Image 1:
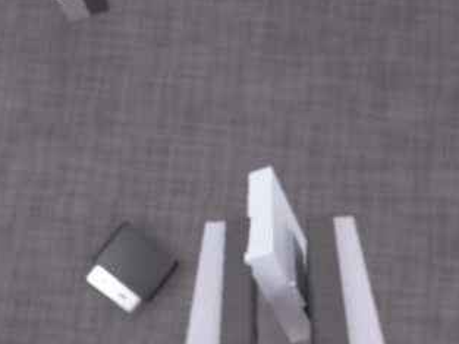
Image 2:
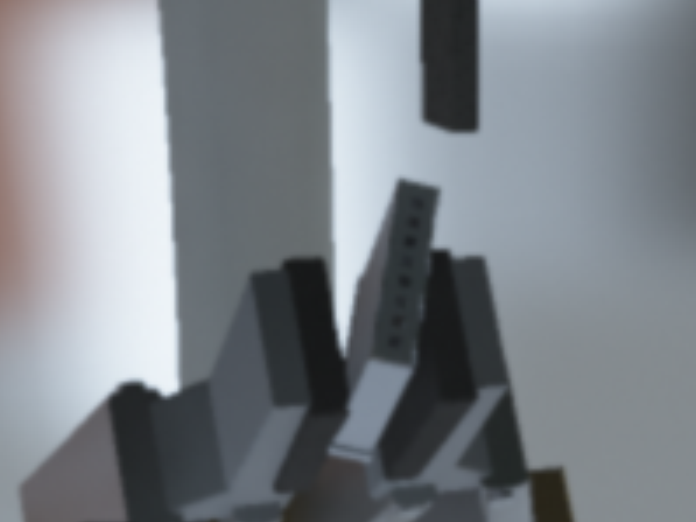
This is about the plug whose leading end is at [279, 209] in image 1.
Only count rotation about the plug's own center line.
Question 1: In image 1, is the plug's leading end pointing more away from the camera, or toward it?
away

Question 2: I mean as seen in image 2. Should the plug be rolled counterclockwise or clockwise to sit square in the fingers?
counterclockwise

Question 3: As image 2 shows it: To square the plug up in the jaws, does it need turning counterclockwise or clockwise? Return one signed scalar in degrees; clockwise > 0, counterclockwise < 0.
-19

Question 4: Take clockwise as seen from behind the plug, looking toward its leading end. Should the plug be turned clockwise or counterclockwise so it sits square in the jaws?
clockwise
